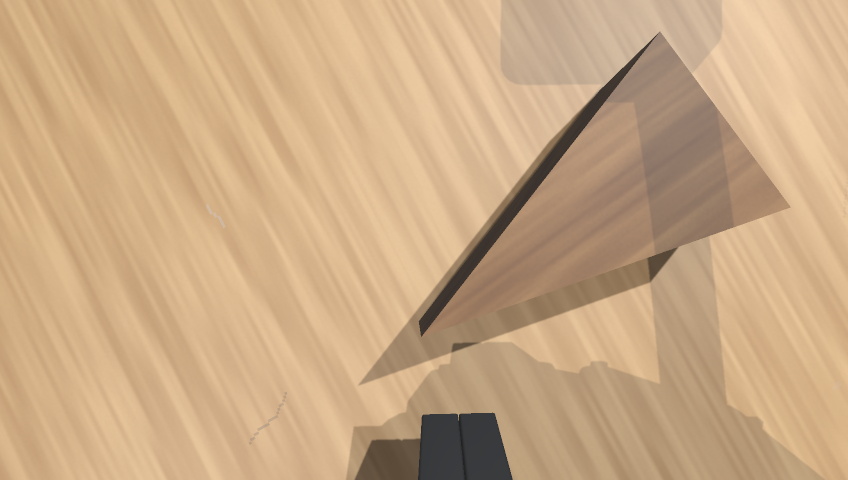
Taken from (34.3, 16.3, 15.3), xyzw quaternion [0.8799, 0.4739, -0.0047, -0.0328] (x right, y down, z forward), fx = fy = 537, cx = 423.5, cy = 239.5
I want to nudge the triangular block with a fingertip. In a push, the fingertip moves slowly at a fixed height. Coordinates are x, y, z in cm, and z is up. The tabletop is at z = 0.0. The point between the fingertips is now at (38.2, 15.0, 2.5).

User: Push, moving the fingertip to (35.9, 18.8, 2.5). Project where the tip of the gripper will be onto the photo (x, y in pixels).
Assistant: (537, 272)

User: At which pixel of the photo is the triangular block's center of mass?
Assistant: (596, 201)

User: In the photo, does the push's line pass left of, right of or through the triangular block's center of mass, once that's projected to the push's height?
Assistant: Left of it

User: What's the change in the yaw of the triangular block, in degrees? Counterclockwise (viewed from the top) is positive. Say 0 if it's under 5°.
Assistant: -17

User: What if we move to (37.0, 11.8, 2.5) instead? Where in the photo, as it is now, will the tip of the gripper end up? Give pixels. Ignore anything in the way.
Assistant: (315, 478)
